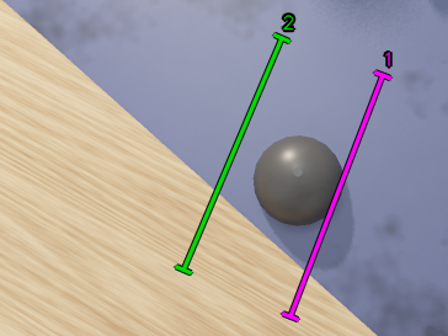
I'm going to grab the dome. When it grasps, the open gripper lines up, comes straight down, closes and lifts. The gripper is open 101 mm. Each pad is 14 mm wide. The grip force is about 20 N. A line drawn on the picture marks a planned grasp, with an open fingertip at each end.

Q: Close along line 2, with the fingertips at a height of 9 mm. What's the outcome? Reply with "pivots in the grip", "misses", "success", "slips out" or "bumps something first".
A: misses
